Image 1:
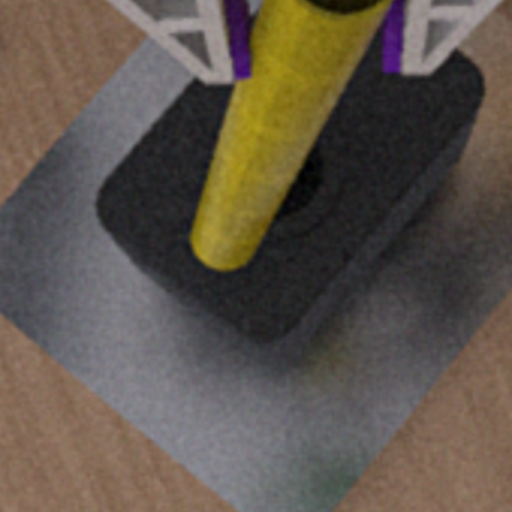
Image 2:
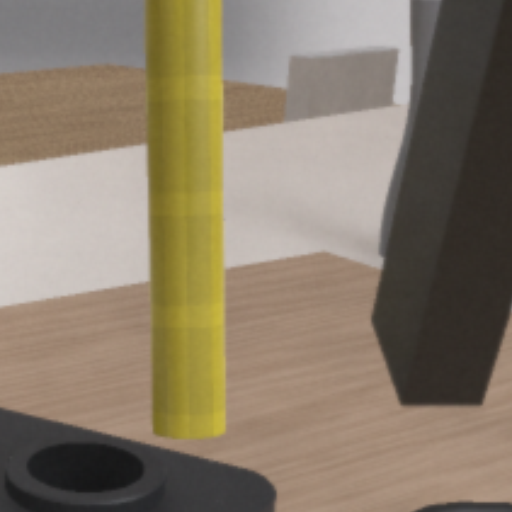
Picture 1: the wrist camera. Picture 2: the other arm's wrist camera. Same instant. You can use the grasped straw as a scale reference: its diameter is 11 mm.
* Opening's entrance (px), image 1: (270, 168)
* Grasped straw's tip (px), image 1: (224, 237)
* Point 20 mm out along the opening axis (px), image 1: (263, 133)
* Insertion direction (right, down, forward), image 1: [-0.04, 0.04, 1.00]
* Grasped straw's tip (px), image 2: (188, 431)
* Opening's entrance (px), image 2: (85, 466)
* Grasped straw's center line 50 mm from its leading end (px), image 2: (184, 90)
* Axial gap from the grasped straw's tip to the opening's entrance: 8.4 mm
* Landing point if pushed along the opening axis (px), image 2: (185, 481)
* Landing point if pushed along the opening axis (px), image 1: (229, 248)

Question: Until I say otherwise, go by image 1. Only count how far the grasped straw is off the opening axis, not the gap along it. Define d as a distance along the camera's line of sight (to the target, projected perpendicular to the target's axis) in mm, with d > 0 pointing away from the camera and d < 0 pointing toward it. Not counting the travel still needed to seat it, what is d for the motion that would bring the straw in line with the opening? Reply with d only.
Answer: 11.6

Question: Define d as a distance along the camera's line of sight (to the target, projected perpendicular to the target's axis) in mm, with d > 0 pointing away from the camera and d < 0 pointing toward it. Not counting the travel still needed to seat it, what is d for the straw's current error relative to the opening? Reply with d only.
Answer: -11.6

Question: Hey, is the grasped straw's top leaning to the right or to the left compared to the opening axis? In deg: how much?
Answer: Right, 11 degrees

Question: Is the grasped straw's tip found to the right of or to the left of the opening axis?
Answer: Left

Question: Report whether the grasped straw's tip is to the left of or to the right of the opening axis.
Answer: Left

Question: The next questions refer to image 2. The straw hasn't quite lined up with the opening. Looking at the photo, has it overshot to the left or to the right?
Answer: It has overshot to the right.
